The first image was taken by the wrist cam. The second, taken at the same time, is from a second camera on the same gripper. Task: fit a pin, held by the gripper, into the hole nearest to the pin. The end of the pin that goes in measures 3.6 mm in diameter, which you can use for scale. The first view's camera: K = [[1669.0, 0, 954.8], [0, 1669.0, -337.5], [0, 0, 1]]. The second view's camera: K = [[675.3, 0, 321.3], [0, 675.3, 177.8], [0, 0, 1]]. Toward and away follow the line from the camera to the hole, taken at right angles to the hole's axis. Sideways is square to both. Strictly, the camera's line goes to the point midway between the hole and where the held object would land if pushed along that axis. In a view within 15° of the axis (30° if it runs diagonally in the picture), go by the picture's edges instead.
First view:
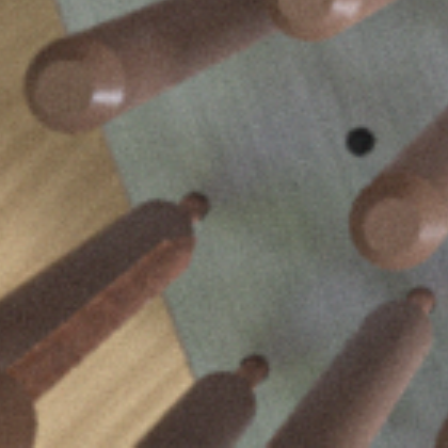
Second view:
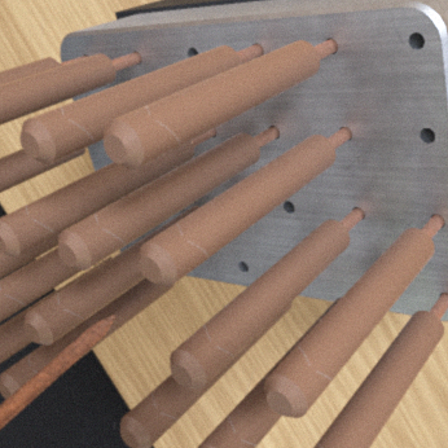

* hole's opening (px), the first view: (360, 141)
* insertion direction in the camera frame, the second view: [0.51, -0.39, 0.77]
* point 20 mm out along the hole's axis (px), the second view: (250, 237)
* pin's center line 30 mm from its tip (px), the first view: (46, 364)
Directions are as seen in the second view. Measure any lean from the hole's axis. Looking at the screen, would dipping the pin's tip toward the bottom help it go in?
Yes
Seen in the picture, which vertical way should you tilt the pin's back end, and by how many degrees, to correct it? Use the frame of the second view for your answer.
Up, 5°
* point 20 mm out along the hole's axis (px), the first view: (319, 177)
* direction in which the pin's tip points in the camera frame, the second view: [0.46, -0.46, 0.76]
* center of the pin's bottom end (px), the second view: (115, 315)
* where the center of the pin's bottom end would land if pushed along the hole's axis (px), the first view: (364, 103)
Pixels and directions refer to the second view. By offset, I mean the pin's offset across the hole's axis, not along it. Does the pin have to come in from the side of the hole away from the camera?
Yes
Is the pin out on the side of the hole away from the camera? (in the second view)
Yes
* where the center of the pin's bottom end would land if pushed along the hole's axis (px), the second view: (274, 199)
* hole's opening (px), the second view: (289, 207)
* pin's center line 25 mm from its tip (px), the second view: (30, 389)
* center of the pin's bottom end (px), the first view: (195, 237)
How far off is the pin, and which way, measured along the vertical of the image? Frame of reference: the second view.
5 mm toward the top
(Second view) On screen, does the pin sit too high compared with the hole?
Yes
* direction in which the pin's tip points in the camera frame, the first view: [-0.03, -0.01, 1.00]
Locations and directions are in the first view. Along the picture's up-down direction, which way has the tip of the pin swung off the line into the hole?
Upward
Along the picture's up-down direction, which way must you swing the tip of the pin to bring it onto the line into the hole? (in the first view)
Downward
